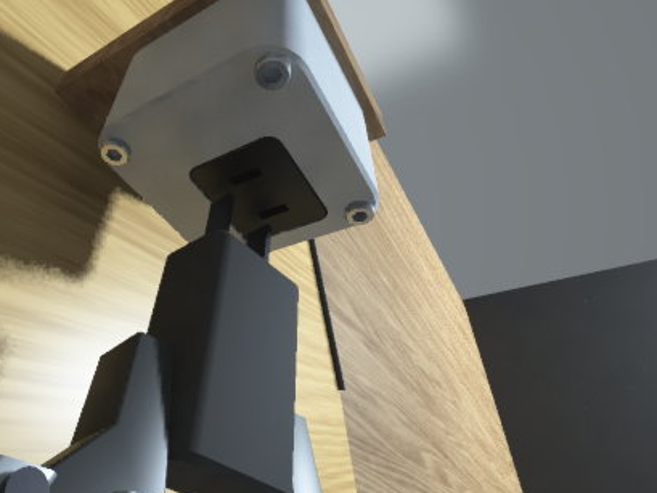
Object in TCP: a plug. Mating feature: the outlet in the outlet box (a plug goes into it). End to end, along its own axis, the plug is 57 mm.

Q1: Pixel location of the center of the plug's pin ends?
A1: (241, 214)
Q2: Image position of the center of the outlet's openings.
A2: (259, 195)
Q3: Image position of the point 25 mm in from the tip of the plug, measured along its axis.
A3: (228, 307)
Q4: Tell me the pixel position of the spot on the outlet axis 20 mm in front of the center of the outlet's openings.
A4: (256, 265)
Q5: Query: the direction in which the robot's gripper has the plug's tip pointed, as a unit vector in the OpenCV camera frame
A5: [0.15, -0.73, 0.66]
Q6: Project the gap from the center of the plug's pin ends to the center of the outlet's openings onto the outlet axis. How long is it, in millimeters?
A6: 2.1 mm
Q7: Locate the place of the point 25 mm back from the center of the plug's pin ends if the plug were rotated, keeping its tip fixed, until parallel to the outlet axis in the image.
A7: (234, 307)
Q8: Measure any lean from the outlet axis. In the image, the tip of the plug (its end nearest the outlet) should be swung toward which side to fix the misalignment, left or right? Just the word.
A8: left
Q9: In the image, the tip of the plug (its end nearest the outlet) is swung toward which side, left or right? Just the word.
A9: right
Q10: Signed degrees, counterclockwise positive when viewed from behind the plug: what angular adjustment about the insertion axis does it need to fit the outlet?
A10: -11
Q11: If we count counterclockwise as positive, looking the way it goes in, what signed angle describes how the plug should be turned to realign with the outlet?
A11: -11°
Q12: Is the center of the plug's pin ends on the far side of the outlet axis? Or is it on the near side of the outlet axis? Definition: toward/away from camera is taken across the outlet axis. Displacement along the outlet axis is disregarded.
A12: Far side
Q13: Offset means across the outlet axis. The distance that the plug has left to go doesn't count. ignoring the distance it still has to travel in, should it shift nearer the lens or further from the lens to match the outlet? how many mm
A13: nearer the lens, 4.6 mm
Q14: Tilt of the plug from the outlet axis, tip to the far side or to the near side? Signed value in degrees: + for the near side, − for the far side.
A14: 0
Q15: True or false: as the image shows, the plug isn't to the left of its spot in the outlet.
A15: False
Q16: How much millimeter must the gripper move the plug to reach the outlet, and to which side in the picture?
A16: 3.8 mm to the right
